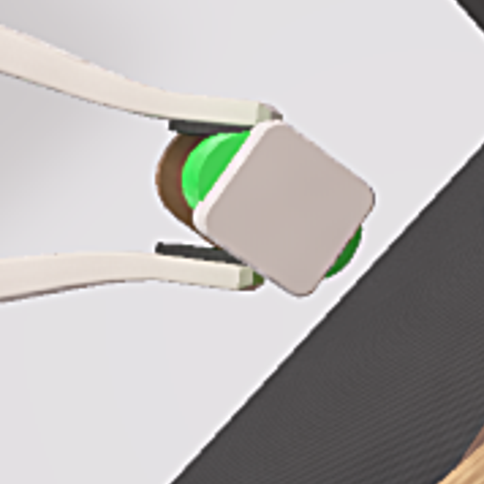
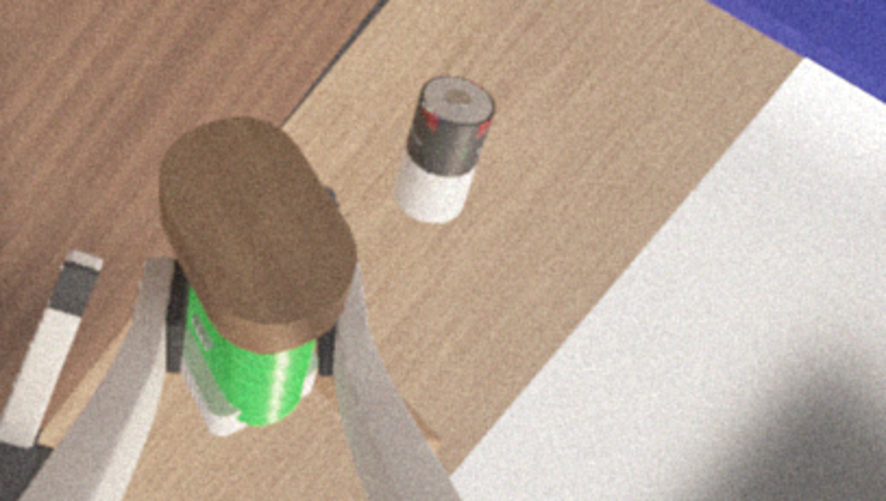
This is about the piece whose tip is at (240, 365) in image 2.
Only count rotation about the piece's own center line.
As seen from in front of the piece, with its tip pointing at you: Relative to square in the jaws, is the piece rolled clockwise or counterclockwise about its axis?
clockwise
